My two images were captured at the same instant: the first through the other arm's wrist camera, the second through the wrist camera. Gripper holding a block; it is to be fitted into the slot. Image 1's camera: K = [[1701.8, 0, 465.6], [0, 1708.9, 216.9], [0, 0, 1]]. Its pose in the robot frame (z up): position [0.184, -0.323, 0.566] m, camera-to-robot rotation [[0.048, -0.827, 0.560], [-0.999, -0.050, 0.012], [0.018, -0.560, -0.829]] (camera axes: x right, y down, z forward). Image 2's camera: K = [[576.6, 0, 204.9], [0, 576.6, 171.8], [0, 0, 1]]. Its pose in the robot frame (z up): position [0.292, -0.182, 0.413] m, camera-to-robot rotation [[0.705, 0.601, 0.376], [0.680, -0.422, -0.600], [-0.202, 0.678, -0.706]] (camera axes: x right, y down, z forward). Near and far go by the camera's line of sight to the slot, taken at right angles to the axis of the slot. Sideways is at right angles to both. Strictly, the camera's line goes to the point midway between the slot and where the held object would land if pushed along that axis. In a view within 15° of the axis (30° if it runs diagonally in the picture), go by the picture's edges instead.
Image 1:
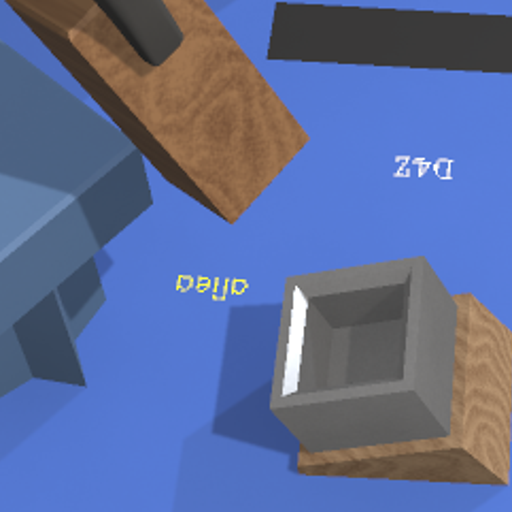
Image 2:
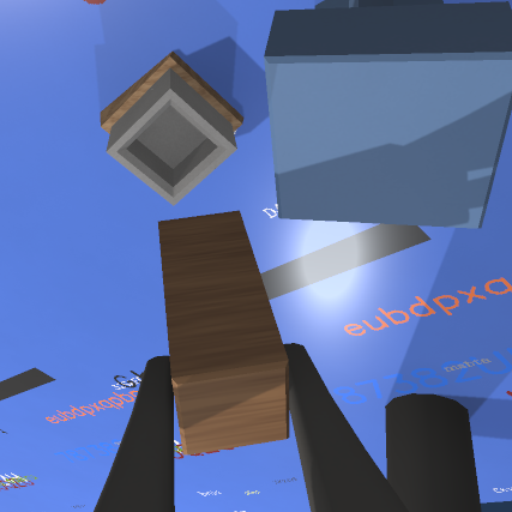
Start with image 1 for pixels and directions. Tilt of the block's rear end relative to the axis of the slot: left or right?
Left
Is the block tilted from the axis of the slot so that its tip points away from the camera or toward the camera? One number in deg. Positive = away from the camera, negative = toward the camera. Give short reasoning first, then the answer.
If it were straight, the block would be seen about 45° from end-on
It's seen about 49° from end-on
Its rear end leans 49 - 45 = 4° away from the camera, so its tip points toward the camera
=> -4
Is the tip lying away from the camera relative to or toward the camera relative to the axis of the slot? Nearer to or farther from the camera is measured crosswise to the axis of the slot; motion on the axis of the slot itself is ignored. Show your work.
Image 1: tip at (239, 162), slot at (347, 331)
Image 2: tip at (202, 247), slot at (172, 150)
Let g be the gap along the axis, d the offset away from image 1's camera, and s the offset to the right in image 1
s ≈ 3.6 mm
In image 1 it looks 34.9 mm out along the axis: 0.63 g + 0.78 d - 0.01 s = 34.9
In image 2 it looks 7.5 mm across the axis (right is positive): 0.99 d - 0.12 s = 7.5
Solving: g = 45.5 mm, d = 8.0 mm
=> Away
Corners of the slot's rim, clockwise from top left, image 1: (303, 292), (401, 277), (393, 372), (292, 386)
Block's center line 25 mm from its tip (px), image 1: (166, 74)
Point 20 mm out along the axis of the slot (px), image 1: (305, 278)
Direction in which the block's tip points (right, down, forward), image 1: [0.39, 0.56, 0.73]
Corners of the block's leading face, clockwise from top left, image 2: (161, 221), (236, 211), (239, 271), (169, 281)
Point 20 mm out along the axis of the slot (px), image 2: (172, 181)
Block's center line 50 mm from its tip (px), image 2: (233, 409)
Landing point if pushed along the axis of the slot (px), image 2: (195, 163)
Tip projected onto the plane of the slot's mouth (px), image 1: (342, 294)
